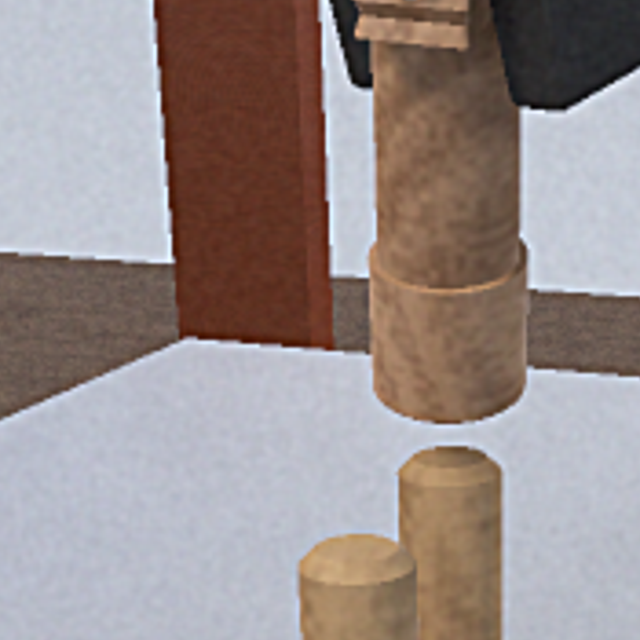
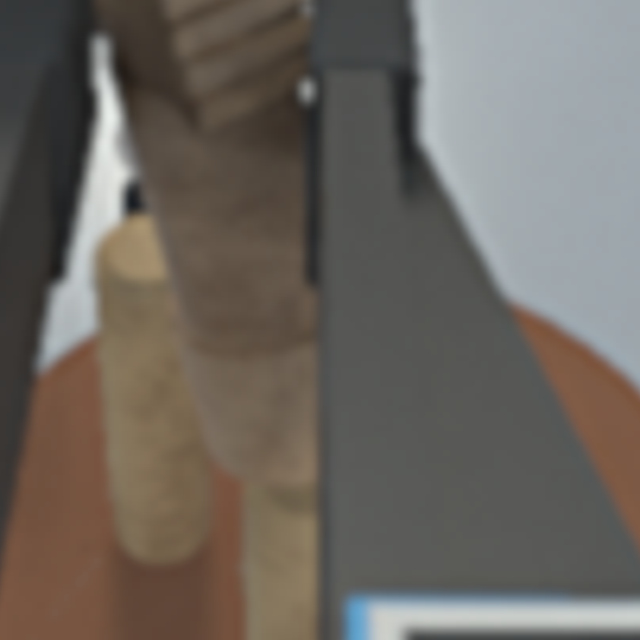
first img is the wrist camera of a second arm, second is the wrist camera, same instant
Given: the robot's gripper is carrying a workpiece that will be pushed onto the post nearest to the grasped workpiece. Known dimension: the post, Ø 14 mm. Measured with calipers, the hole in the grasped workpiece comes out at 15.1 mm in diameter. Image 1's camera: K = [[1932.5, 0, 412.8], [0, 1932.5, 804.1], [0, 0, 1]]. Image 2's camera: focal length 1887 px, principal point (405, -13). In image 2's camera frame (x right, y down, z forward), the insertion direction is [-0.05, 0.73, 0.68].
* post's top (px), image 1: (449, 456)
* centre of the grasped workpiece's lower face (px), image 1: (449, 384)
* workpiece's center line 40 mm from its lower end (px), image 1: (447, 81)
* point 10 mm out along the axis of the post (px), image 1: (448, 382)
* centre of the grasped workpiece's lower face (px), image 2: (297, 416)
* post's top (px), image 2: (308, 478)
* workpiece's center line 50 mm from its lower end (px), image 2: (194, 35)
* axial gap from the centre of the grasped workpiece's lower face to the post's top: 10 mm
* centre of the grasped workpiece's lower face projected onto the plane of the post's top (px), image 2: (296, 469)
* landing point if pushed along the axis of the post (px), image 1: (450, 460)
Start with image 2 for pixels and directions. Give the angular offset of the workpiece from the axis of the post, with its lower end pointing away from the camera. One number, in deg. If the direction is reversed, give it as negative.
-10
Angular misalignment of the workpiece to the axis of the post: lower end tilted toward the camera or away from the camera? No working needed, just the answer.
toward
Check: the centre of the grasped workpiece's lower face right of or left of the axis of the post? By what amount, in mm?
left, 1 mm
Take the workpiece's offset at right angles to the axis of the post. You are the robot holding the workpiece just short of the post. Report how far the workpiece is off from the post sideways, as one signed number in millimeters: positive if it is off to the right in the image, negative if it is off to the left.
-1 mm
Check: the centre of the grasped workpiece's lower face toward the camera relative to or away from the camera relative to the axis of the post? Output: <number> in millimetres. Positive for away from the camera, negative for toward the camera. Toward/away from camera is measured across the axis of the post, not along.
1
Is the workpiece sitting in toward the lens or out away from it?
out
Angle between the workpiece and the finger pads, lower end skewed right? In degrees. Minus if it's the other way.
12
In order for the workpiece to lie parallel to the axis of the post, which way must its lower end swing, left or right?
left
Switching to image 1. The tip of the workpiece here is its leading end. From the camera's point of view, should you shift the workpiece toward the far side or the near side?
The far side
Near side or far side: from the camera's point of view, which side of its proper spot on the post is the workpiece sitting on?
Near side
